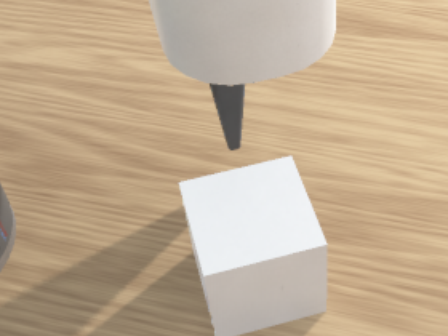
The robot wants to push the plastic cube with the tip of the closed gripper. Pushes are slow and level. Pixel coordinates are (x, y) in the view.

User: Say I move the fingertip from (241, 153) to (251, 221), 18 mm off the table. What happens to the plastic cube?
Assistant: It slides along with almost no turn.

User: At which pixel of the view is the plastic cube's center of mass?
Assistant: (254, 248)

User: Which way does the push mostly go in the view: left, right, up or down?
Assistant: down
